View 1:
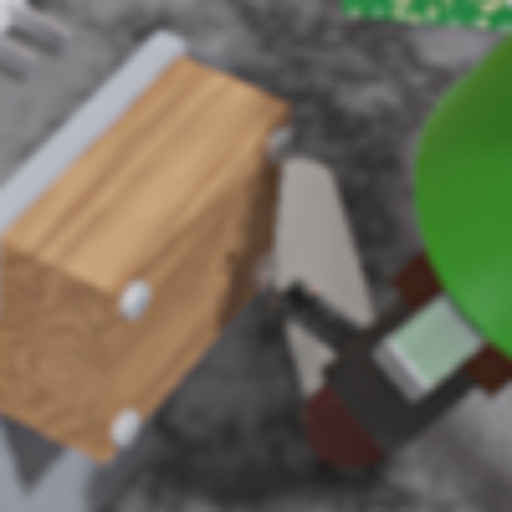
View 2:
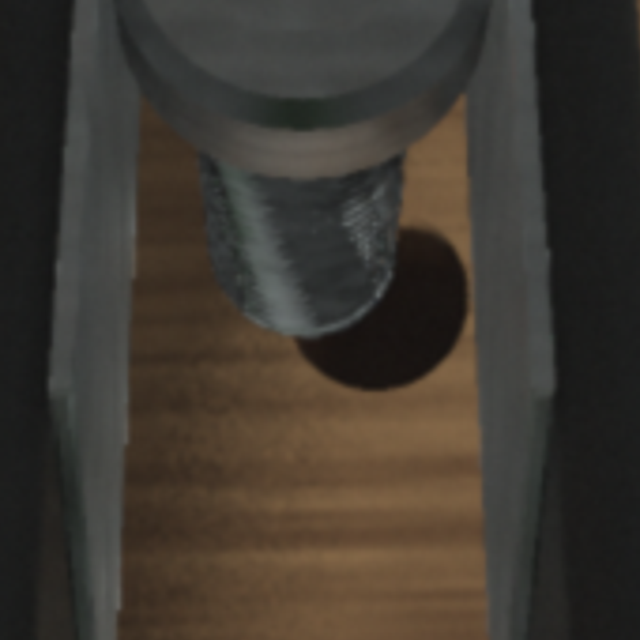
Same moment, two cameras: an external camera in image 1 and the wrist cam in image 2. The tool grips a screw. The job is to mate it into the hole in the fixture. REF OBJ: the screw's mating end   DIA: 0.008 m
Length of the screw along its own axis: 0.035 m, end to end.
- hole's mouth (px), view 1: (225, 270)
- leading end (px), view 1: (286, 293)
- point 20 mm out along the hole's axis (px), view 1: (316, 313)
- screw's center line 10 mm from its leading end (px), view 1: (326, 323)
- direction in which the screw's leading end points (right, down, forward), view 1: [-0.72, -0.55, 0.41]
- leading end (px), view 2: (302, 248)
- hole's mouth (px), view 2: (376, 298)
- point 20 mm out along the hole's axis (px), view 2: (306, 214)
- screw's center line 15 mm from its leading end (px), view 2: (302, 136)
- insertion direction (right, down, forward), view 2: [0.16, 0.26, 0.95]
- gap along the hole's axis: 12.7 mm
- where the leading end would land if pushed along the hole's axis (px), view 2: (347, 298)
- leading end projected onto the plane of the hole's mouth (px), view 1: (228, 266)

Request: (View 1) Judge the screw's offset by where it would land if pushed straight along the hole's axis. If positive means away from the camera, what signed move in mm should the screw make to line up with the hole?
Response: -0.9 mm

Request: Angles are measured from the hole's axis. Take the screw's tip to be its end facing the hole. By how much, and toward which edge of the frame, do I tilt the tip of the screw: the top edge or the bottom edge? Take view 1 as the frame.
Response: 11° toward the bottom edge

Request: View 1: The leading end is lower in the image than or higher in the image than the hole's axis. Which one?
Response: higher

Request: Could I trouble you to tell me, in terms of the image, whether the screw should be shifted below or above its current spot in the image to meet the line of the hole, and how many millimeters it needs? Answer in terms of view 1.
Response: Below, 1.0 mm

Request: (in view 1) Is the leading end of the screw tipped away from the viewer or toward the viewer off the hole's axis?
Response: away

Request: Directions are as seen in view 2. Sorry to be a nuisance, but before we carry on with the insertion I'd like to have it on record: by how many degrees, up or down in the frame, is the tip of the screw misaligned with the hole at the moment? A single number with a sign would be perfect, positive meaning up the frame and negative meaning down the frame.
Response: -6°

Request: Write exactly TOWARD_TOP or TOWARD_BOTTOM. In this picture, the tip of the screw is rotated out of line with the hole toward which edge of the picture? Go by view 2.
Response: TOWARD_BOTTOM
